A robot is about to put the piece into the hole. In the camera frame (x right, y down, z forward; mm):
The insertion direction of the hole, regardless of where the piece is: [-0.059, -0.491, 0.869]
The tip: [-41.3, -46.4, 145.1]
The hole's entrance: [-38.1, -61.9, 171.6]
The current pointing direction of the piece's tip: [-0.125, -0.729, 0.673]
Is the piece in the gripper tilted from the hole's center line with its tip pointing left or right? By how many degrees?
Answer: left, 4°
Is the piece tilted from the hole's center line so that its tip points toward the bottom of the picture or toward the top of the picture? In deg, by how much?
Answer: up, 18°
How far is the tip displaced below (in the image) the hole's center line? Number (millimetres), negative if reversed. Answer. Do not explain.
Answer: 1
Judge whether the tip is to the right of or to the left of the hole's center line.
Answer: left
